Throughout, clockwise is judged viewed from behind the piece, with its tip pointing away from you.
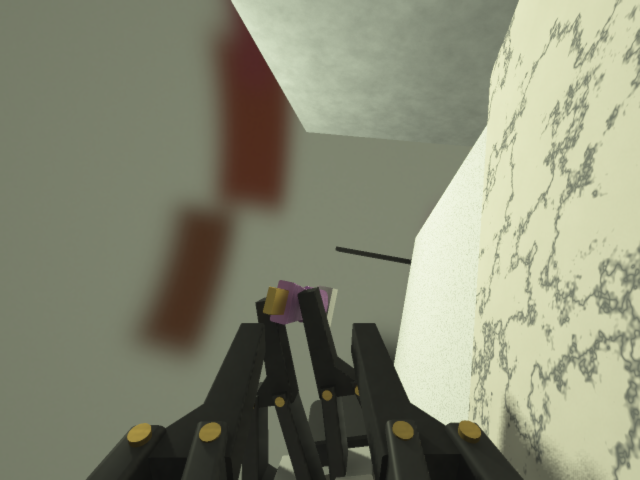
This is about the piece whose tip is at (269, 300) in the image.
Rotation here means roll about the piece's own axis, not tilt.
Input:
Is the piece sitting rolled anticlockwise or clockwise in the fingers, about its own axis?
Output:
anticlockwise
